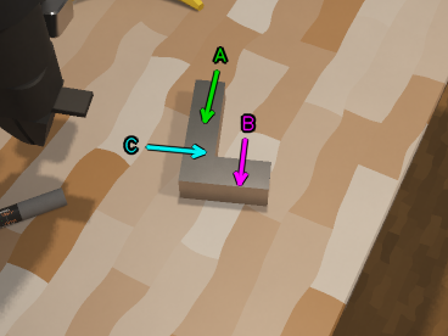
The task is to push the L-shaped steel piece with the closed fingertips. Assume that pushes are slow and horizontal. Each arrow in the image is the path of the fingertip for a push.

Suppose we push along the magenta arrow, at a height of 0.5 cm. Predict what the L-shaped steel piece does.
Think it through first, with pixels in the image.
The push goes from [245, 139] to [239, 183].
In the image, it goes mostly down.
The center of mass is at [214, 151]. Projected to the push's height, it's at [214, 157].
The push's line passes right of the center of mass.
Pushing down, right of the center of mass, turns it clockwise.
Answer: It slides, and turns clockwise by about 10° (seen from above).
